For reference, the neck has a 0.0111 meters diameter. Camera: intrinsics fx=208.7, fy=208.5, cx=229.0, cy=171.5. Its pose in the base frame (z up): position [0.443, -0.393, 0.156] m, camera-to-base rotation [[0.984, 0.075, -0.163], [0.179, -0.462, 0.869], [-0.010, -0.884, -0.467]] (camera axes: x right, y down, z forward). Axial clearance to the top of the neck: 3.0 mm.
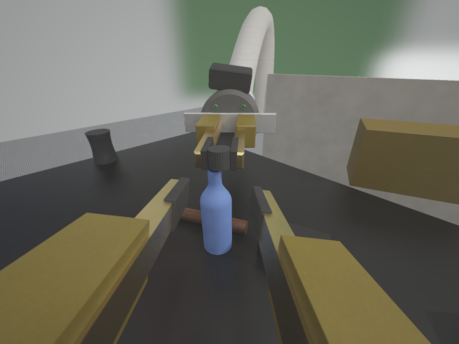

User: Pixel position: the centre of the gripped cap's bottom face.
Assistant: (219, 166)
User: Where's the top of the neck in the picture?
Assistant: (214, 169)
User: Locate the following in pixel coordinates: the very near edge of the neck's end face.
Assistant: (214, 172)
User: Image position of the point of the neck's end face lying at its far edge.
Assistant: (214, 166)
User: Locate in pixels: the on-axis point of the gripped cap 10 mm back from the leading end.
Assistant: (219, 154)
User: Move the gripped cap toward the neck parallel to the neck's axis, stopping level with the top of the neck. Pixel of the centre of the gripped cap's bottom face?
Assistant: (219, 169)
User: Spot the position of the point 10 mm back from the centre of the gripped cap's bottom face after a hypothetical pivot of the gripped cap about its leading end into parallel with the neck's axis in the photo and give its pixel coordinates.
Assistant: (219, 154)
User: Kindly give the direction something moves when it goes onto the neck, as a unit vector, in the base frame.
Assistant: [0.00, 0.00, -1.00]
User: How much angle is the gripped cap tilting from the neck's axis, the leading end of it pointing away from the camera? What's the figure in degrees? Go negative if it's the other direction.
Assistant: -2
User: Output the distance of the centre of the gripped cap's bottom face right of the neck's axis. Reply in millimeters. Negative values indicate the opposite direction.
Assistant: 4
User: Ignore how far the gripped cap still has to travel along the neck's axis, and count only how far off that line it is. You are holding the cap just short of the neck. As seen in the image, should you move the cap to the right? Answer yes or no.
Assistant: No
